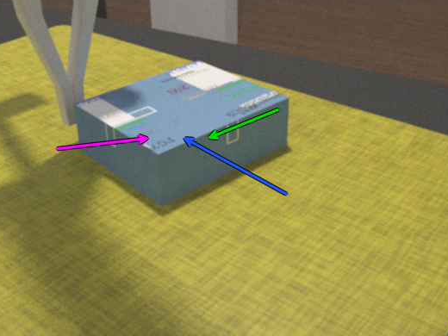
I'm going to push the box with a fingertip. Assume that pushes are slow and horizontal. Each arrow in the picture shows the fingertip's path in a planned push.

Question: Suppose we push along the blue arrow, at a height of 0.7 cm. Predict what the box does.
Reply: It slides along with almost no turn.
